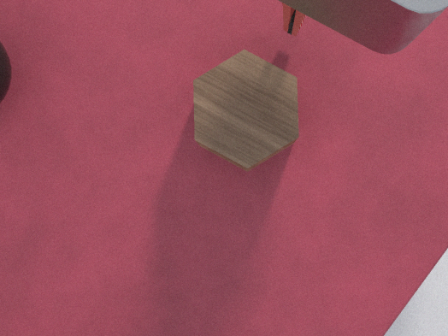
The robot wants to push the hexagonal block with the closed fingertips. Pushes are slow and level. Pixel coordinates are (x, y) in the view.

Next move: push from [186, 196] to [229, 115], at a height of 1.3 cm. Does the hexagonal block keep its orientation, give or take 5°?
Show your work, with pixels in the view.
In the view, it goes mostly up.
The center of mass is at [246, 113].
The push's line passes left of the center of mass.
Pushing up, left of the center of mass, turns it clockwise.
Answer: No.
